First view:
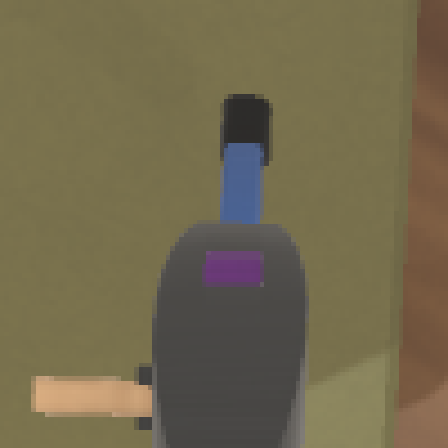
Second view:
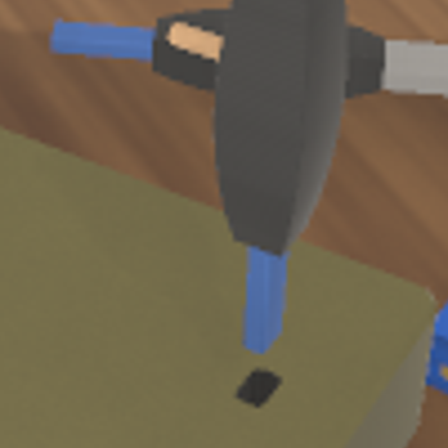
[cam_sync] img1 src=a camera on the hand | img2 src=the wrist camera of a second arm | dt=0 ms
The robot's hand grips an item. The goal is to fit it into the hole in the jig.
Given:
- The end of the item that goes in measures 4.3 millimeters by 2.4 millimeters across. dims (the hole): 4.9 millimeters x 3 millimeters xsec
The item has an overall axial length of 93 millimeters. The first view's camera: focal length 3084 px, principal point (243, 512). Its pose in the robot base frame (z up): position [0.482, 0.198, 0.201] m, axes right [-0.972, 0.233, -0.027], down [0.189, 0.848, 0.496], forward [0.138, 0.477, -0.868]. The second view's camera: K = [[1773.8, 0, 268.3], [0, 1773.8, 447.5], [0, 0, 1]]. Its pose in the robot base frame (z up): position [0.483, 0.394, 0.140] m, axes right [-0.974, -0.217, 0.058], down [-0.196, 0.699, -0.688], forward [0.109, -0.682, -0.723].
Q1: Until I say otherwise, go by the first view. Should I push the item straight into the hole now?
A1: Yes. It's lined up and straight, so push it straight in.
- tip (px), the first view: (243, 173)
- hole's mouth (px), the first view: (246, 132)
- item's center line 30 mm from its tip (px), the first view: (228, 397)
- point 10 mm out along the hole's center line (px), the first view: (241, 196)
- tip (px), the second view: (262, 338)
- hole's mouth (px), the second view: (258, 387)
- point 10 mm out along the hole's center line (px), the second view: (264, 311)
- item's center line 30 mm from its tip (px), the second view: (282, 75)
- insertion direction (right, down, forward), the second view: [-0.06, 0.69, 0.72]
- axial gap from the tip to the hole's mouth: 6.5 mm
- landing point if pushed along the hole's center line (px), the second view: (258, 387)
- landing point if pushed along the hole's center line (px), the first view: (246, 132)
